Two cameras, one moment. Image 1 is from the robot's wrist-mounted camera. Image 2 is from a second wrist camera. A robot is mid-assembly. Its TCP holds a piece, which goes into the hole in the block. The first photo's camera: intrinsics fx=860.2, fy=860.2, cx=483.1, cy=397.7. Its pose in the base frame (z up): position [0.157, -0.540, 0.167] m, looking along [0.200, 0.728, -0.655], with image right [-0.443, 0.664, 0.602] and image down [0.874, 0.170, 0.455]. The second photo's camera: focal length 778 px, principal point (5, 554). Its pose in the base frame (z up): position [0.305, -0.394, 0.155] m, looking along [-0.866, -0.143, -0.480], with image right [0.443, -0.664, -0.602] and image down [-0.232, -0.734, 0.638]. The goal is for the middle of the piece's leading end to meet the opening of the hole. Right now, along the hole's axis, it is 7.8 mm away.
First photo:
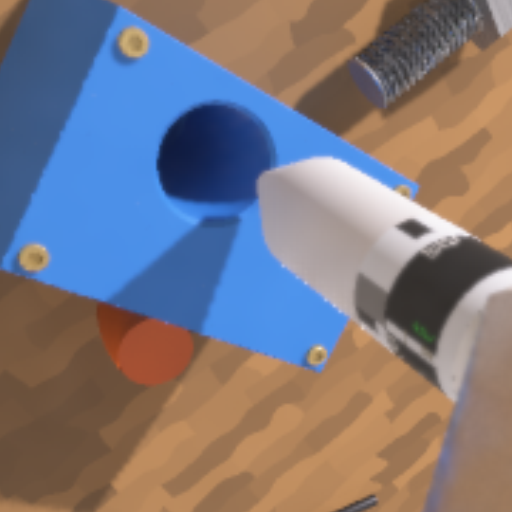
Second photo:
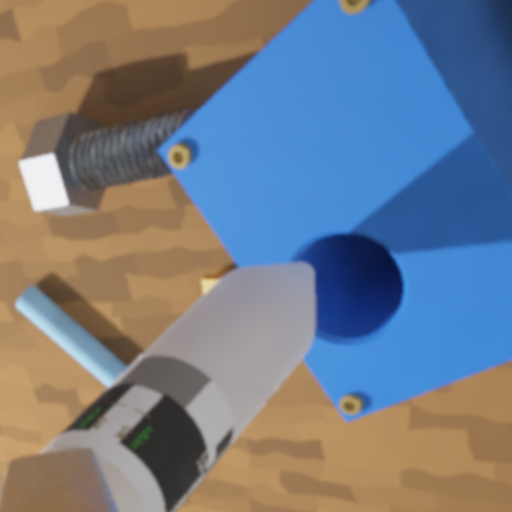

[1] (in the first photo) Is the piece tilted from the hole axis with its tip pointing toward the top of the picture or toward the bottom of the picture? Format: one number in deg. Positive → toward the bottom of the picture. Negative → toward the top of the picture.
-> -1
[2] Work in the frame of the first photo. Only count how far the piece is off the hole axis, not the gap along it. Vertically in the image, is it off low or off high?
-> Low
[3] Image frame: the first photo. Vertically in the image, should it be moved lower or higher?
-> Higher
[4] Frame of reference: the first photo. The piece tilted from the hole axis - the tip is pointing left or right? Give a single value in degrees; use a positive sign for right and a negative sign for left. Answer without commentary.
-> 0
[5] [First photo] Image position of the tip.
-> (269, 184)
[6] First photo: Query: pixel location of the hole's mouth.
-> (217, 166)
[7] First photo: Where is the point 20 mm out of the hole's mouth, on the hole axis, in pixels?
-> (250, 188)
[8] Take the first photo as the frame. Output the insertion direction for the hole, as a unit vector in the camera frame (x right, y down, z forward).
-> [-0.60, -0.46, 0.66]
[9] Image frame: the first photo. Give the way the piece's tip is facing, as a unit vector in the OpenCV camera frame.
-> [-0.61, -0.46, 0.65]
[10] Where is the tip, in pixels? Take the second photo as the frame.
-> (301, 274)
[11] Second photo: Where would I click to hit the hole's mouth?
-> (342, 290)
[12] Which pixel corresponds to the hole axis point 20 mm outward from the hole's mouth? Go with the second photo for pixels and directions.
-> (312, 326)
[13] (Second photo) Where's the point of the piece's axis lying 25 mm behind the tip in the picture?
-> (259, 319)
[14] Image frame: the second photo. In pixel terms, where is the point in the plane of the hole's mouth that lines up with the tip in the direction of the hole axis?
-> (313, 261)
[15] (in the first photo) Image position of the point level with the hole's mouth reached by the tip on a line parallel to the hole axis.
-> (257, 175)
